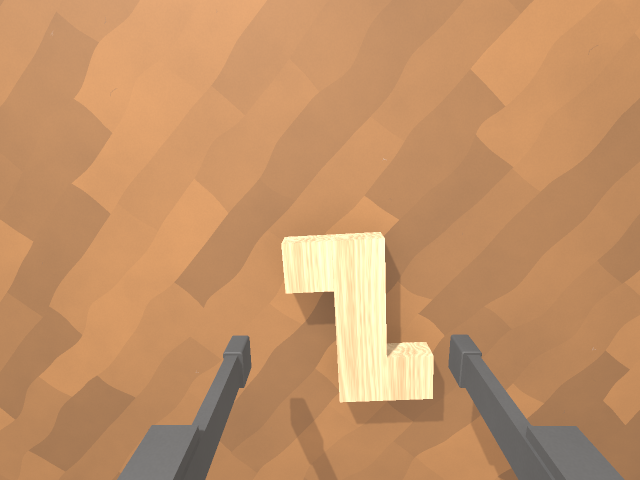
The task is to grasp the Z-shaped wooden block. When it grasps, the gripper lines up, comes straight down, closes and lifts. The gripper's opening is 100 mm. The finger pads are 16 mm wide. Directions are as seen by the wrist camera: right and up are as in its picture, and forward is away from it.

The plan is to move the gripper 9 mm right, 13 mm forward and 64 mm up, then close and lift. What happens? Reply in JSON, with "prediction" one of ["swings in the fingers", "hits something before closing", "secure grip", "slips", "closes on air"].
{"prediction": "slips"}
